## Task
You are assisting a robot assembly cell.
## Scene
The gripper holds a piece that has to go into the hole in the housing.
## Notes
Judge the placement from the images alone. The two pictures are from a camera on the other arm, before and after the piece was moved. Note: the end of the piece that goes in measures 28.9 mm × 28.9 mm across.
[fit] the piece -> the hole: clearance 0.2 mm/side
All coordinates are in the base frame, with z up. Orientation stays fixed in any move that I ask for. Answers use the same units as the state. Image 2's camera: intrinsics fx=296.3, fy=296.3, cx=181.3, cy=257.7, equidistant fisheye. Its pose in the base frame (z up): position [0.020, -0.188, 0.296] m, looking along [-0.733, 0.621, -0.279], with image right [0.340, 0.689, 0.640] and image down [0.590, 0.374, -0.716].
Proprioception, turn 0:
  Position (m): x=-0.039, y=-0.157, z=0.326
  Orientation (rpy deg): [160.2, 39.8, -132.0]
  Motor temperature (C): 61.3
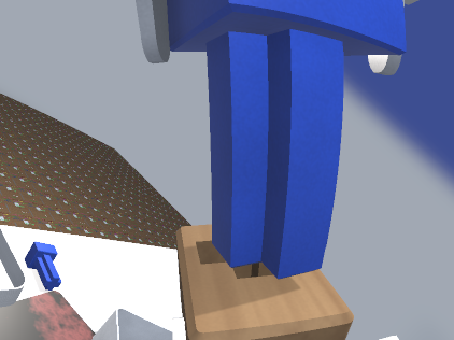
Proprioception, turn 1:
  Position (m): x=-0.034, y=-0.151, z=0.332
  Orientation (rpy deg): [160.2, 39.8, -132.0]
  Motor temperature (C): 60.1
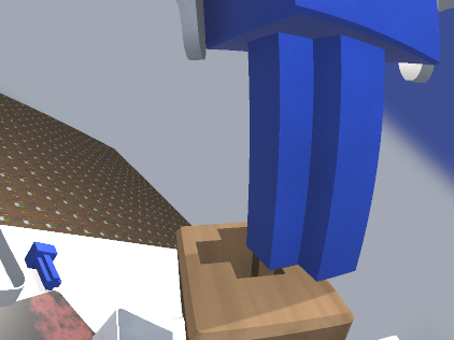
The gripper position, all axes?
x=-0.034, y=-0.151, z=0.332
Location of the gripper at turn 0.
x=-0.039, y=-0.157, z=0.326
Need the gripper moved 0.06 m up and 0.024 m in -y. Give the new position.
x=-0.034, y=-0.175, z=0.392
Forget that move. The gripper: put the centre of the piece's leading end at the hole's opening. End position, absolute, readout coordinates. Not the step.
x=-0.046, y=-0.155, z=0.321
